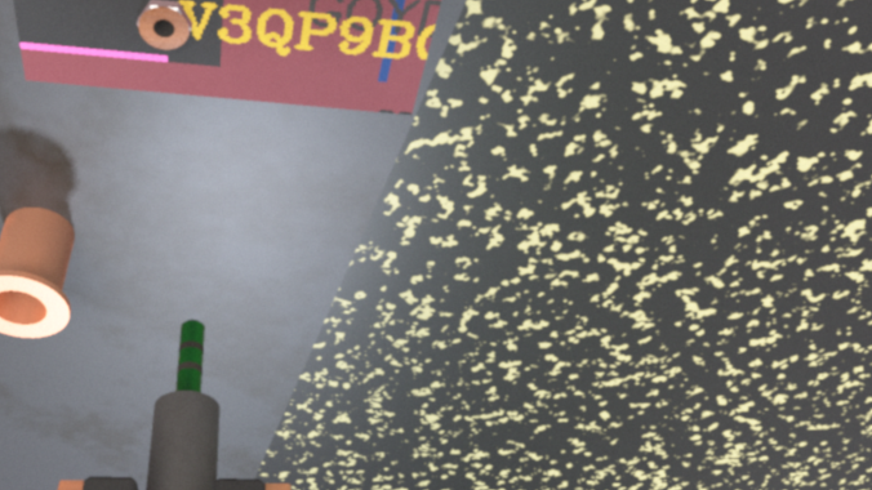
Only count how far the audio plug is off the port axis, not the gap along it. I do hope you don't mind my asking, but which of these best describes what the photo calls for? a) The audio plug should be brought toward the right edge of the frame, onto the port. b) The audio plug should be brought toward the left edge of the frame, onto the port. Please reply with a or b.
b
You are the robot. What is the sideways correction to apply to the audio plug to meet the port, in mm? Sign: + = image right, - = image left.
-11.9 mm
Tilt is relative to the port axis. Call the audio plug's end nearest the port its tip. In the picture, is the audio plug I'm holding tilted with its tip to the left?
Yes
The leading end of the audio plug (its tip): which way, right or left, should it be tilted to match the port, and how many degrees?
Right, 2°
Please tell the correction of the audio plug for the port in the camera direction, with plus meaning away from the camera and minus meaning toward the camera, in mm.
-8.8 mm
